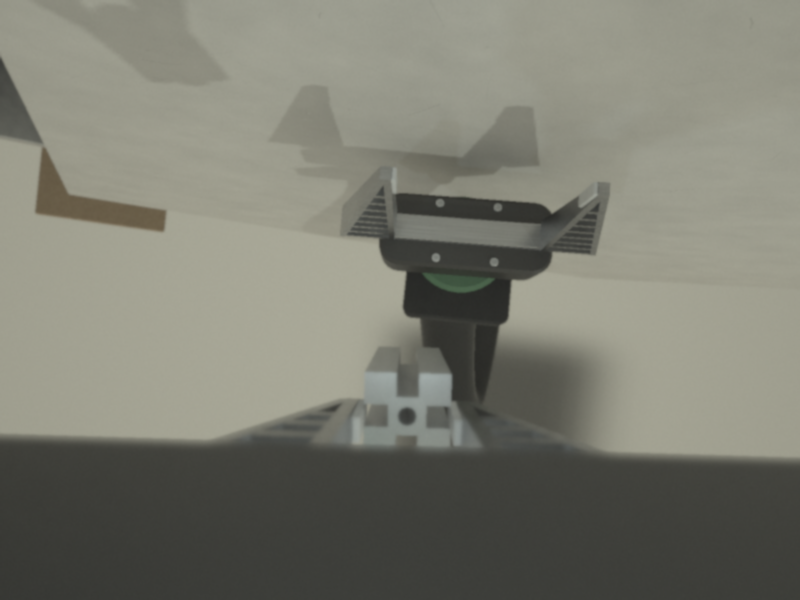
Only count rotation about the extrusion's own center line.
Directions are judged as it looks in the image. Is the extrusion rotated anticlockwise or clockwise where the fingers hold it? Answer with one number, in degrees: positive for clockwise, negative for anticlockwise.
0.0

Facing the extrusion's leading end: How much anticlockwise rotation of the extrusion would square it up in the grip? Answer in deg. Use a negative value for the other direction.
0.0
